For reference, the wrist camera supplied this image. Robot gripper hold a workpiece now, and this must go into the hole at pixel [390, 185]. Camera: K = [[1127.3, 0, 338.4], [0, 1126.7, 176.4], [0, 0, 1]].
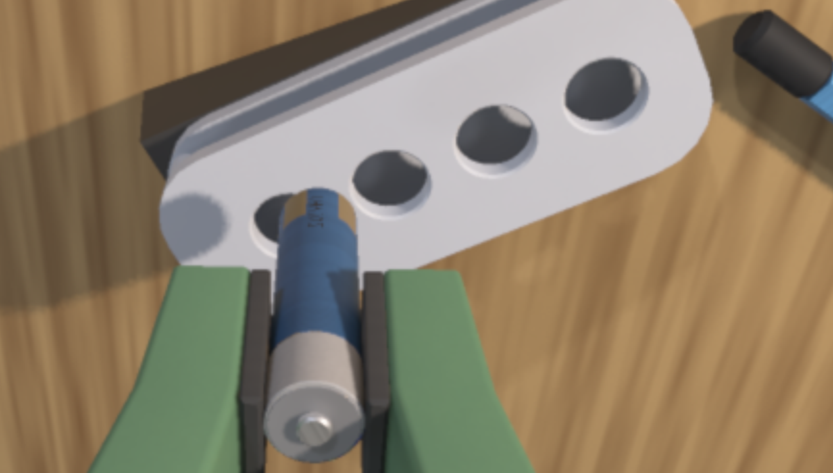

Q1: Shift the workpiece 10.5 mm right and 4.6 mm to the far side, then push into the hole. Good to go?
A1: Not yet. Tilt the workpiece's back end 5° to the far side, pivoting on its leading end. Then make that move, and guide it straight in.

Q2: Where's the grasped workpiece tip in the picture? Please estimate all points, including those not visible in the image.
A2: x=318, y=220

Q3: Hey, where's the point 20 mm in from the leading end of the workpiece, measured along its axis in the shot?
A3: x=316, y=298

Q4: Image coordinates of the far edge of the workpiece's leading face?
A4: x=320, y=252

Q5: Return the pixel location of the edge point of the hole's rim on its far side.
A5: x=390, y=218

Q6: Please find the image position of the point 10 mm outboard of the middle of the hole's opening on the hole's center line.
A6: x=393, y=221

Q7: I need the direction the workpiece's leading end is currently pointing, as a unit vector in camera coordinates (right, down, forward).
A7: [-0.01, -0.44, 0.90]

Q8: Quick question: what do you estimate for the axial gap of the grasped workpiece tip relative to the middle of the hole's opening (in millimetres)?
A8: 16.1

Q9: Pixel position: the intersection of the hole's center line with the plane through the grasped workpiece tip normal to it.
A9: x=395, y=245

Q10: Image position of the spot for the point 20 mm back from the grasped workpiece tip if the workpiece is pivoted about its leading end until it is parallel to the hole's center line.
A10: x=316, y=309

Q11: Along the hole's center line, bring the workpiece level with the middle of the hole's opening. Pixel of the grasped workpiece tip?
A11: x=319, y=161

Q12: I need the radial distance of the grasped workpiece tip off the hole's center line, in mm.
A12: 11.5
